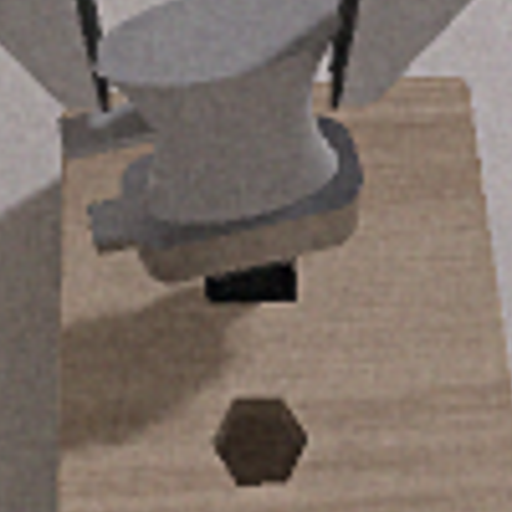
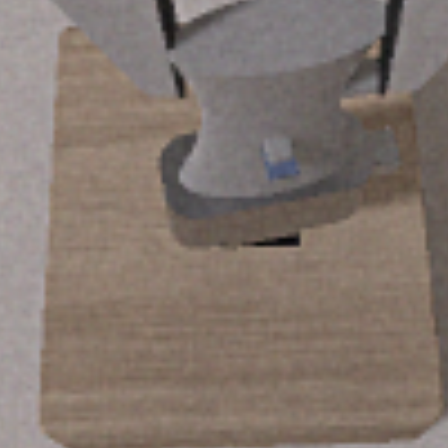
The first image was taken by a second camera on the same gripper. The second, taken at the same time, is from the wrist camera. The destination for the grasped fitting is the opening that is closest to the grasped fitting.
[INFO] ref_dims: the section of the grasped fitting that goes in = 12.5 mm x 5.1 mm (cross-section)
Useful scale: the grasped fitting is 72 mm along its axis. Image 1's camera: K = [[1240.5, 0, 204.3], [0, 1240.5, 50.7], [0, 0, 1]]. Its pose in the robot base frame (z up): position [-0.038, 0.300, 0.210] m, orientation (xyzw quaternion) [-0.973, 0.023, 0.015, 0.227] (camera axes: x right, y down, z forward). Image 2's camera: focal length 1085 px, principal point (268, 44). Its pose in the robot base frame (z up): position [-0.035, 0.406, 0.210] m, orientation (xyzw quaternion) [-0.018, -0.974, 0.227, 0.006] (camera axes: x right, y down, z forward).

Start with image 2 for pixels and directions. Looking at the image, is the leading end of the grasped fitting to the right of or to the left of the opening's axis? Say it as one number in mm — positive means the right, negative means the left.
-0.1
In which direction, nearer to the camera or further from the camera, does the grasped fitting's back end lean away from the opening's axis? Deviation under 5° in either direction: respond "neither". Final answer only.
neither
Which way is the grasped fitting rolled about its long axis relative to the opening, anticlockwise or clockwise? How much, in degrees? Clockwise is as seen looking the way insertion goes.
anticlockwise, 10°
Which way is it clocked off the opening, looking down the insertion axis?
Counterclockwise
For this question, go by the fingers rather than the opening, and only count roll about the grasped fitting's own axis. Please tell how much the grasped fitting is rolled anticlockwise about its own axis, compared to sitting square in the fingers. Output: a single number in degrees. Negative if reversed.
+11
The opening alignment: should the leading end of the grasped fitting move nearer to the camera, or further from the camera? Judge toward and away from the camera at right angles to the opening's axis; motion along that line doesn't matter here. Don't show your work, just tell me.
further
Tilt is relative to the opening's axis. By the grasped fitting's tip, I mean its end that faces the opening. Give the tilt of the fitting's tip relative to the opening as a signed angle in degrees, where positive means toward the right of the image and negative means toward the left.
-2°
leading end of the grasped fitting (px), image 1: (250, 256)
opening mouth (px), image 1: (251, 283)
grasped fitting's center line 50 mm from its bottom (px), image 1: (232, 123)
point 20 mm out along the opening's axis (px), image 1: (250, 243)
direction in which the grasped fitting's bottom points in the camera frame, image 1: [0.07, 0.44, 0.89]
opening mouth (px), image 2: (260, 229)
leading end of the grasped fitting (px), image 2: (259, 227)
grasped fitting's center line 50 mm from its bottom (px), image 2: (271, 110)
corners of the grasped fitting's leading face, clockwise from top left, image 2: (221, 220), (291, 206), (297, 234), (227, 248)
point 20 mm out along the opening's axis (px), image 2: (259, 192)
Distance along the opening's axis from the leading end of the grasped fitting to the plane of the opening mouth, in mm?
Unclear at this size: probably 5 to 25 mm. A closer look would settle it.
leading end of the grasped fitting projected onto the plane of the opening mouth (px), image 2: (259, 239)
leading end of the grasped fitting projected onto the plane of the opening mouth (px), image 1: (251, 271)
